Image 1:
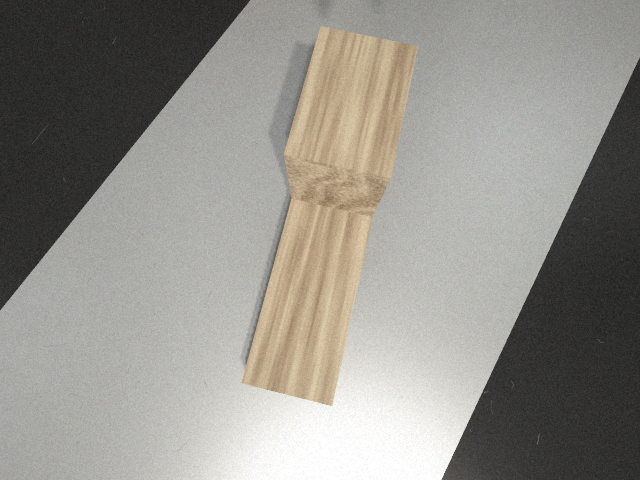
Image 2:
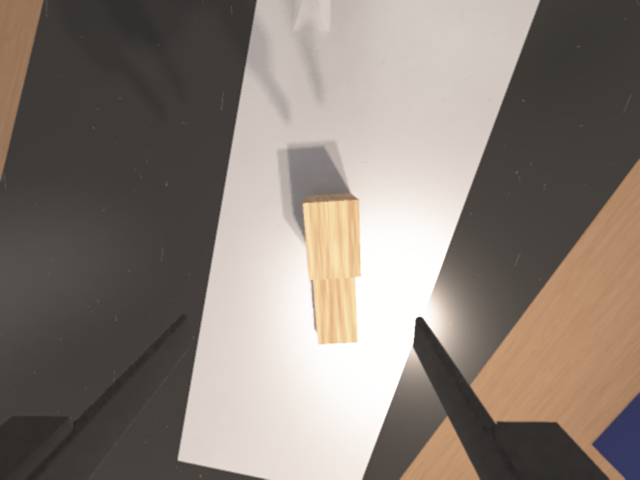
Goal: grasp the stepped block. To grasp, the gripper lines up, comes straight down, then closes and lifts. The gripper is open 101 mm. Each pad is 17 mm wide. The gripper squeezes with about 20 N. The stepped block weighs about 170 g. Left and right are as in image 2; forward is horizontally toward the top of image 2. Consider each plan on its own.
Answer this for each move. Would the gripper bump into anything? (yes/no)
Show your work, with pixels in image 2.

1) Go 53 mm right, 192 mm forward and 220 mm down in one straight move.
Path of the gripper's tip: (301, 331) to (365, 51)
Height above the table: 181 mm to -39 mm
After 246 mm, a finger hits the table at (418, 65).
Answer: yes

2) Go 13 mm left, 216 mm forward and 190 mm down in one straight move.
Path of the gripper's tip: (301, 331) to (299, 9)
Height above the table: 181 mm to -9 mm
After 276 mm, a finger hits the table at (359, 6).
Answer: yes
